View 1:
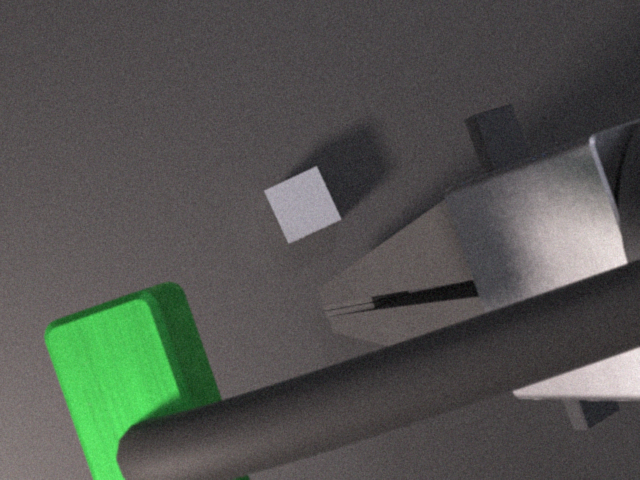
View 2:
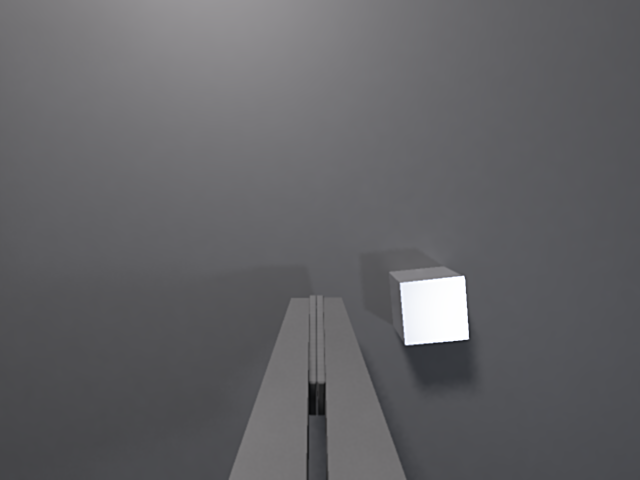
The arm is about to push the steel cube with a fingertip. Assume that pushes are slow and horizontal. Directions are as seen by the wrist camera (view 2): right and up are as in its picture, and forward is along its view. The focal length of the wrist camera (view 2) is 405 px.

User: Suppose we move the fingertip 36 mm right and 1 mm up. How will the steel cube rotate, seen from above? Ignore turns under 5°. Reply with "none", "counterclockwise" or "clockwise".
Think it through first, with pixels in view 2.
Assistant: The push goes from (316, 311) to (407, 308).
In view 2, it goes mostly right.
The center of mass is at (425, 303). Projected to the push's height, it's at (430, 307).
The push's line passes through the center of mass.
Pushing right, through the center of mass, slides it with almost no turn.
Answer: none

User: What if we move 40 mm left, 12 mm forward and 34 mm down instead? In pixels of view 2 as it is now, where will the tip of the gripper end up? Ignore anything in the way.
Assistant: (222, 387)
